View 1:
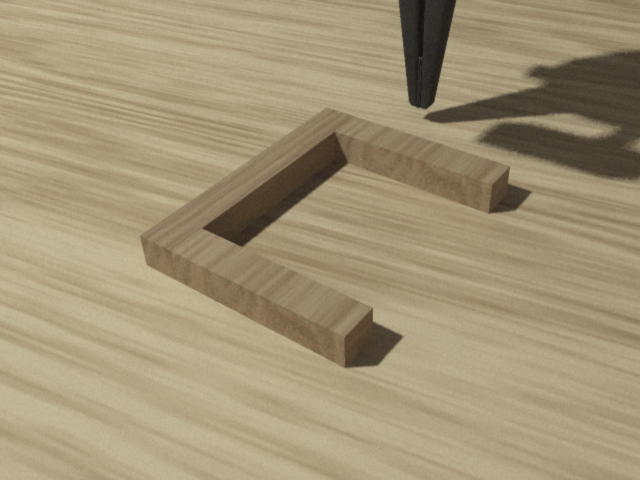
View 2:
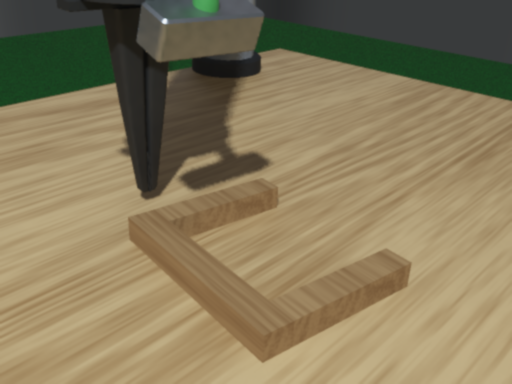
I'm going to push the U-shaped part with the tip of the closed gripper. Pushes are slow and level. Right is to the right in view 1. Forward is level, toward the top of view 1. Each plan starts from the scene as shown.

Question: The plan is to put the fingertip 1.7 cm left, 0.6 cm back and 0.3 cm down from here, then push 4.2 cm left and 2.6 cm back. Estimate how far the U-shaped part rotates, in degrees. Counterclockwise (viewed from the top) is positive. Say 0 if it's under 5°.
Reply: 9

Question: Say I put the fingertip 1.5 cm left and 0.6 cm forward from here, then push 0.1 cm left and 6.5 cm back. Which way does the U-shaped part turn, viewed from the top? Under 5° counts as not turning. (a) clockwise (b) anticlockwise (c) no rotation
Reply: a

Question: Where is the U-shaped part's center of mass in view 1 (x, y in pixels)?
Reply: [309, 204]

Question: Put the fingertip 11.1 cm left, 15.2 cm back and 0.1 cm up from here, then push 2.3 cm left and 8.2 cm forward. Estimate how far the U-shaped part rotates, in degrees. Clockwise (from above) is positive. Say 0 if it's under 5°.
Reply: 23

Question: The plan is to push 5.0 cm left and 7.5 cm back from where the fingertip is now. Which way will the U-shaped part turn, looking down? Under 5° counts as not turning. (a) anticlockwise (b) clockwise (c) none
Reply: c

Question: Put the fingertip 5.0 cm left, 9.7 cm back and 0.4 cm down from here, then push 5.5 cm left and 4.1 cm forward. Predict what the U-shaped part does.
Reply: It slides along with almost no turn.

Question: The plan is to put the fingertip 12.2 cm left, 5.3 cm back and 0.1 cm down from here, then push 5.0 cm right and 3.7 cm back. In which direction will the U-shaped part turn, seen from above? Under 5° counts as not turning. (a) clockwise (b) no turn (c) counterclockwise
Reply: c

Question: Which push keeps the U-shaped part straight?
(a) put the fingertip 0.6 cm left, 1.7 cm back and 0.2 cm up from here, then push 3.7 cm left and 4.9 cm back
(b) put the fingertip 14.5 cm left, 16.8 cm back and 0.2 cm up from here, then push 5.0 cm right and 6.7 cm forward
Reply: (a)

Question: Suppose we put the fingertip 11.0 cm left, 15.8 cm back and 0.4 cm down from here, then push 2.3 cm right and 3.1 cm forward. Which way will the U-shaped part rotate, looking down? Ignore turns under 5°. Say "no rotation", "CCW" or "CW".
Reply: no rotation

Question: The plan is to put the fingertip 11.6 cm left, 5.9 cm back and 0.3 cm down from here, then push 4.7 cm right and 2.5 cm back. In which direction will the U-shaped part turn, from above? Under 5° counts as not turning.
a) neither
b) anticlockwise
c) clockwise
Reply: a

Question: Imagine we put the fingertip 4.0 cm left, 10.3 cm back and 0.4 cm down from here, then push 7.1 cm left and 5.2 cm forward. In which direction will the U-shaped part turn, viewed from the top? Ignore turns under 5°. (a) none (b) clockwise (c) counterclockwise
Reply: a

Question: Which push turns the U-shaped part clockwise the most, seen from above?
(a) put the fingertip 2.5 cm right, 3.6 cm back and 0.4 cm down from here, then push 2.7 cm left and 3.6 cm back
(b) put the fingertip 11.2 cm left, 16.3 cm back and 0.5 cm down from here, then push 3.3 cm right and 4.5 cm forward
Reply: (a)

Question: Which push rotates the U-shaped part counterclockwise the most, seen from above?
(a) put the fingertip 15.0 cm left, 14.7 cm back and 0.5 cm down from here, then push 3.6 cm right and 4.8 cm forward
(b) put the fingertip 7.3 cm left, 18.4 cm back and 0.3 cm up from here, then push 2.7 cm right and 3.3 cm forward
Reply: (b)
